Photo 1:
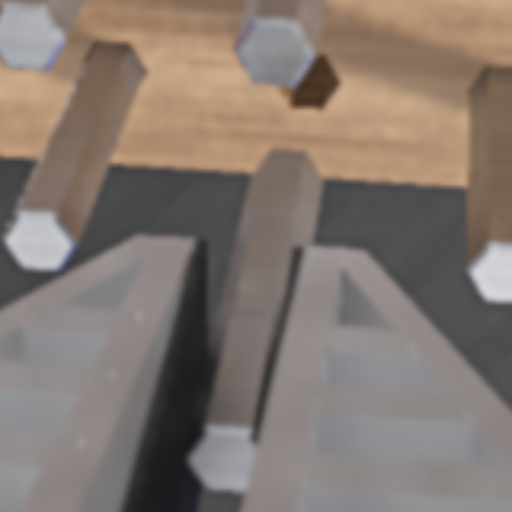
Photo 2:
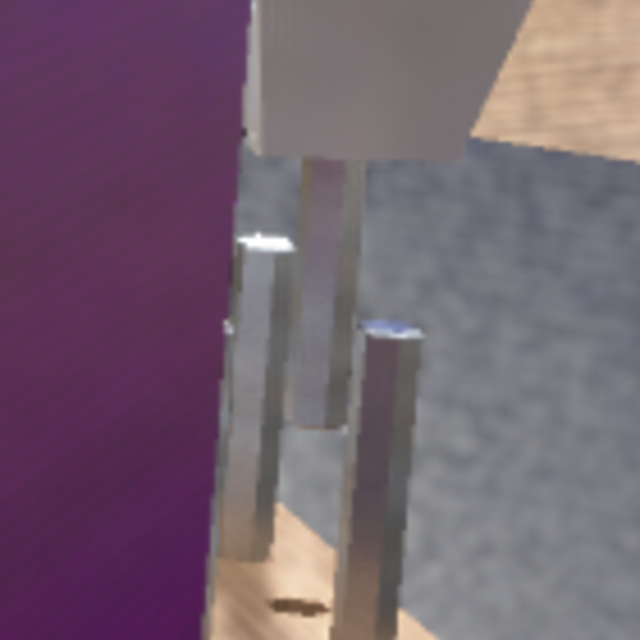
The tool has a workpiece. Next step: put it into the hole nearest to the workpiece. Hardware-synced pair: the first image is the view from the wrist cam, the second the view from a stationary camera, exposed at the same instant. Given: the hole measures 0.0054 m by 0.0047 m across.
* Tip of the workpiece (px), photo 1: (288, 174)
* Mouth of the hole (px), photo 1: (306, 81)
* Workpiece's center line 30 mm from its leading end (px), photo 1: (233, 438)
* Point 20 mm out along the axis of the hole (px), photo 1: (280, 211)
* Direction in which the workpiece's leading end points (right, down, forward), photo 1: [0.08, -0.54, 0.84]
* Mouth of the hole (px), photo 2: (298, 607)
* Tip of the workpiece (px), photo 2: (314, 424)
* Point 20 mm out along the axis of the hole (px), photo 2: (318, 360)
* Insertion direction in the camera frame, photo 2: [-0.04, 0.98, 0.17]
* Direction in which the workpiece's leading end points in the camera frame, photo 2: [-0.03, 0.98, 0.18]
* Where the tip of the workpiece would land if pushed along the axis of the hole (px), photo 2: (299, 607)
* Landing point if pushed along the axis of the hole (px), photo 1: (306, 82)
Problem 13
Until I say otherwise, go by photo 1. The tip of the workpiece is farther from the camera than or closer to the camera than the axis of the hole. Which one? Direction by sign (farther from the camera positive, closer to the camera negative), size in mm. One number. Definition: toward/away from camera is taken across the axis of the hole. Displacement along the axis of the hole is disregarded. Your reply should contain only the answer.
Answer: 0.0
